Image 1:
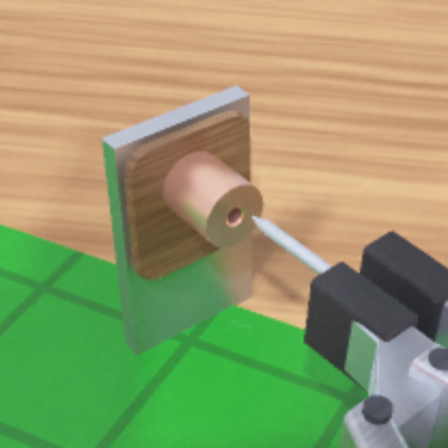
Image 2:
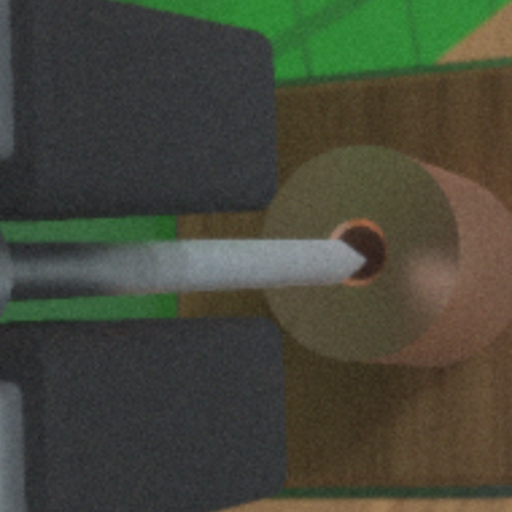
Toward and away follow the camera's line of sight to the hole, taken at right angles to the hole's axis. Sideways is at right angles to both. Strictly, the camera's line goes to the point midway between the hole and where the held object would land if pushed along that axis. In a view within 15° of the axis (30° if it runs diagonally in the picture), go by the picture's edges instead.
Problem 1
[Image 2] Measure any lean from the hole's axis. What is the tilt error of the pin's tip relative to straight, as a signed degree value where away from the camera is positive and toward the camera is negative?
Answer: -2.9°

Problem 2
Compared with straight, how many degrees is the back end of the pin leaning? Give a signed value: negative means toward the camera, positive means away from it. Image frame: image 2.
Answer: +2.9°

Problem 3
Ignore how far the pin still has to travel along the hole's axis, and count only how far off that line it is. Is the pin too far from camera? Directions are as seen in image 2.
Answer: No

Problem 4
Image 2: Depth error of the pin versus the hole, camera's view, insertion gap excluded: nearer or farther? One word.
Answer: nearer

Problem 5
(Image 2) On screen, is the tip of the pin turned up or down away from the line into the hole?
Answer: up

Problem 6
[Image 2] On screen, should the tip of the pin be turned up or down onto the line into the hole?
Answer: down

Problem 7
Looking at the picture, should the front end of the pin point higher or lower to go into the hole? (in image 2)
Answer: lower
